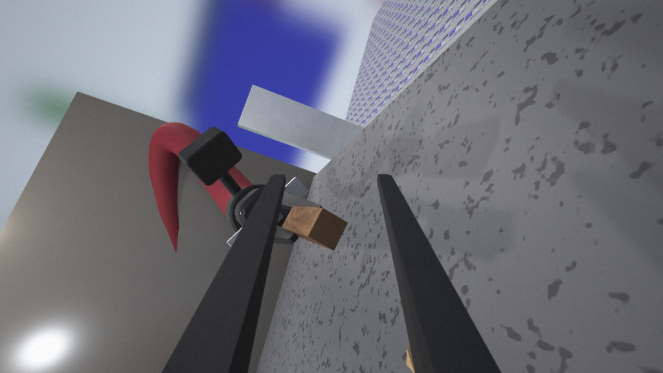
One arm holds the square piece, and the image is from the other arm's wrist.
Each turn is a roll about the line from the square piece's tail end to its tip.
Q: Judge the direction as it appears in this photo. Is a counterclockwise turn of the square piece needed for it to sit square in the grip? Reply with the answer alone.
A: no

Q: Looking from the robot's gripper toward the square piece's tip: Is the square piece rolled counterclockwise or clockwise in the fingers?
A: clockwise

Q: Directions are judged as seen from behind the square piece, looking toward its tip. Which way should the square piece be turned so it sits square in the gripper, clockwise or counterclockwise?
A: counterclockwise
